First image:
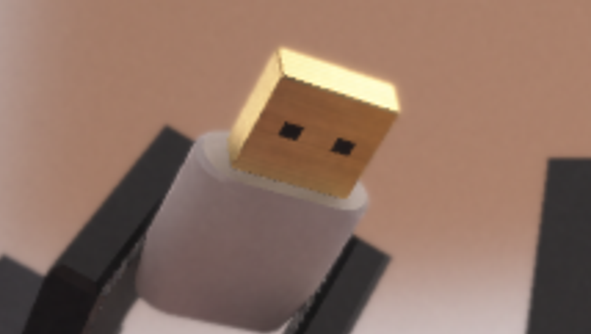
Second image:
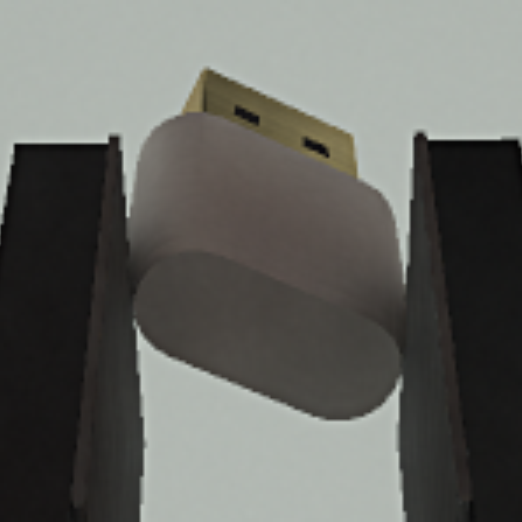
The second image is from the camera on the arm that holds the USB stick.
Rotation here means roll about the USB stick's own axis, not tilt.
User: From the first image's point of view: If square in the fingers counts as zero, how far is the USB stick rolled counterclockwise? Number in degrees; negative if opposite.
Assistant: 27
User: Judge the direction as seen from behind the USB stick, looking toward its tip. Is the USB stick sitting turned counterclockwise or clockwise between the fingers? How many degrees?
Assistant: clockwise, 27°
